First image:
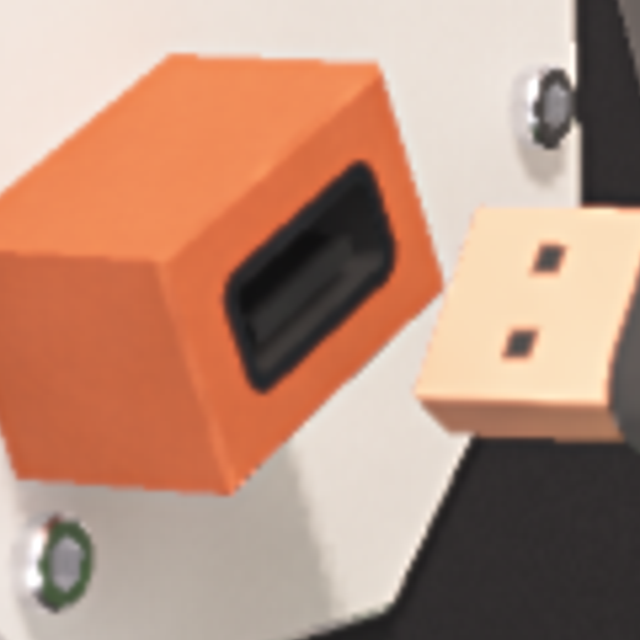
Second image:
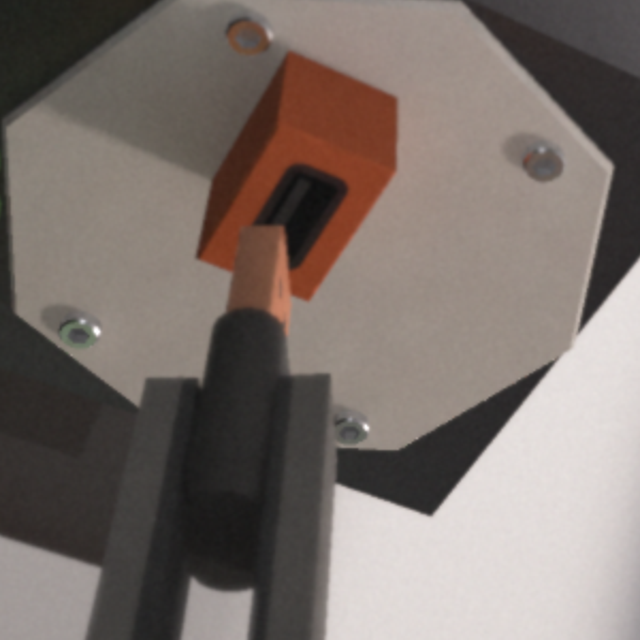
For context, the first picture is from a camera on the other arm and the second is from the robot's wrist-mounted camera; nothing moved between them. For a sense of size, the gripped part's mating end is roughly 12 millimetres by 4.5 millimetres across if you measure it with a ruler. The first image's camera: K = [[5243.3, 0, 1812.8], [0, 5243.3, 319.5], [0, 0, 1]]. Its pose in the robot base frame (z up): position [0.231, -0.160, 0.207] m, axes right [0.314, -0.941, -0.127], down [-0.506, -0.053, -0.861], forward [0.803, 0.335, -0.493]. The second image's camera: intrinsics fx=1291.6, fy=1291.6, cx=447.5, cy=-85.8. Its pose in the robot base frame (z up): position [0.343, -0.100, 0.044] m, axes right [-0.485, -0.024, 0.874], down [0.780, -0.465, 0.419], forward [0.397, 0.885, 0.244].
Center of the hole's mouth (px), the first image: (311, 275)
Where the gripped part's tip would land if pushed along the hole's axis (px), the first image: (324, 311)
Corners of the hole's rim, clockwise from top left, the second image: (297, 169), (340, 187), (290, 264), (248, 248)
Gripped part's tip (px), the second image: (266, 266)
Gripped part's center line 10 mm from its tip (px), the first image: (624, 324)
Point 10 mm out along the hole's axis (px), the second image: (286, 281)
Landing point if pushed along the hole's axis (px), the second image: (274, 211)
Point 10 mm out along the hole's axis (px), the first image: (468, 284)

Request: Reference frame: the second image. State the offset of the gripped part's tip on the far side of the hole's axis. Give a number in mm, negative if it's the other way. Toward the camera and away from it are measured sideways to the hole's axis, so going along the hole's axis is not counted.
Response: -0.7

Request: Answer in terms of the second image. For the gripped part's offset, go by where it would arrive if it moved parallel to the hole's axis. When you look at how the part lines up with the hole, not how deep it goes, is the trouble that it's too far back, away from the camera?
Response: No
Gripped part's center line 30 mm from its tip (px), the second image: (228, 522)
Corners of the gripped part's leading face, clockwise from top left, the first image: (474, 204), (512, 246), (448, 437), (408, 396)

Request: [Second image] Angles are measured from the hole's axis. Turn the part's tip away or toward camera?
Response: away

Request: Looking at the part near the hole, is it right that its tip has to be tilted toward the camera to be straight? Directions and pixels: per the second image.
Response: No
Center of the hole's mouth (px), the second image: (293, 218)
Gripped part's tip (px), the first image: (461, 320)

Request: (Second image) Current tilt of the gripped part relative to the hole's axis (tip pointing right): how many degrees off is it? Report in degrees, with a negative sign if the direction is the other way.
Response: 0

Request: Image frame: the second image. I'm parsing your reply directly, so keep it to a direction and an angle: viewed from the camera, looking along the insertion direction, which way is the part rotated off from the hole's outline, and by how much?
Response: counterclockwise 29°

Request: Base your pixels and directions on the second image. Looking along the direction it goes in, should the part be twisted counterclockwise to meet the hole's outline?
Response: No.

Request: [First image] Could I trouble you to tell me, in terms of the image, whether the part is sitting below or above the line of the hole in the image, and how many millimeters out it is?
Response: Below, 1.9 mm
